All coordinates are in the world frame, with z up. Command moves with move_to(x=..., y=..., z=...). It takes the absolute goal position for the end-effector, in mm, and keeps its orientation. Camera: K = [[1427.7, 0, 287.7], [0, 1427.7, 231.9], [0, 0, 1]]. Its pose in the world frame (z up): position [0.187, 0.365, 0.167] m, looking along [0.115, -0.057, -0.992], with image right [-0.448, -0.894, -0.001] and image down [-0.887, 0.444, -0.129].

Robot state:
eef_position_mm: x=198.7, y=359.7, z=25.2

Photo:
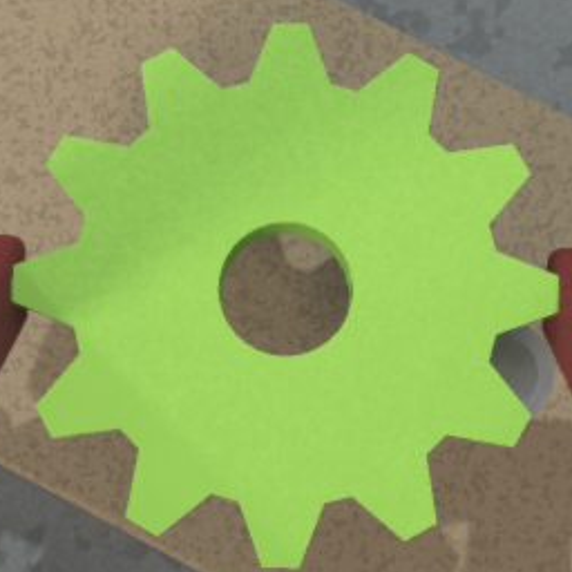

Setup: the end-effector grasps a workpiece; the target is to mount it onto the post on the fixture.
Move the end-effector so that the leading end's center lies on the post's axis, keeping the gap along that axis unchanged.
move_to(x=182.3, y=343.2, z=25.2)
